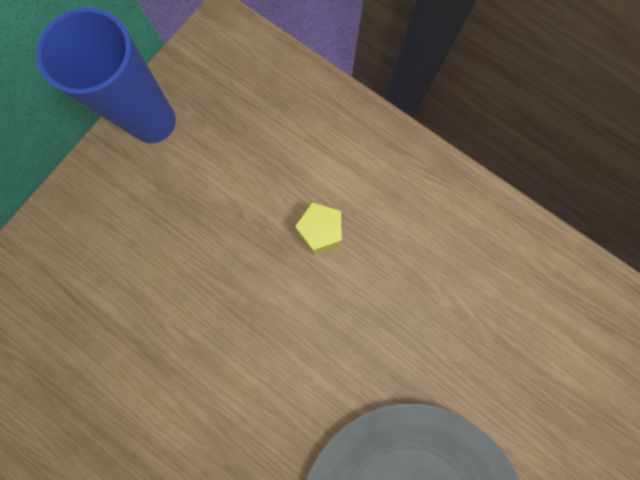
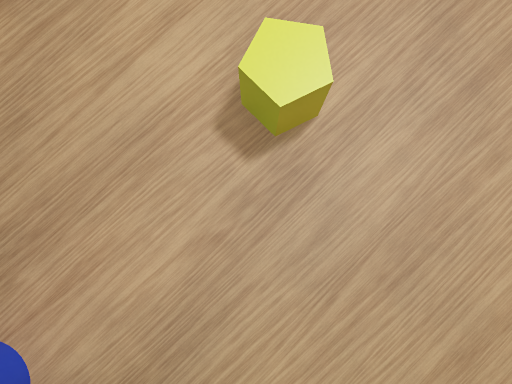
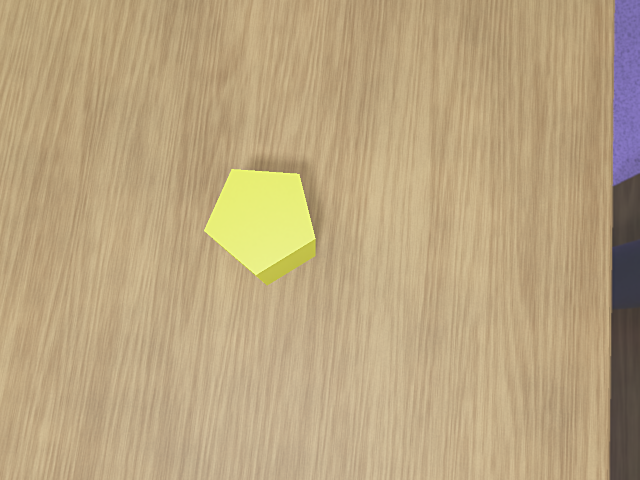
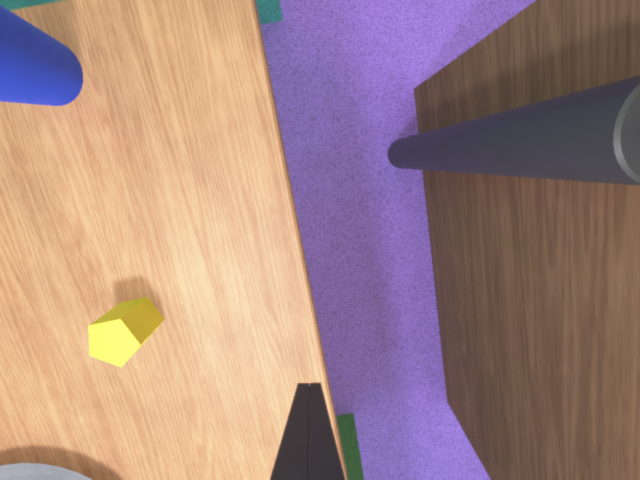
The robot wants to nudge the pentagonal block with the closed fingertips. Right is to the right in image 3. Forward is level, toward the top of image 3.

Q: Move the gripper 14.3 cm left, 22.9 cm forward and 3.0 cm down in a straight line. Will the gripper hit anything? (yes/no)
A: no
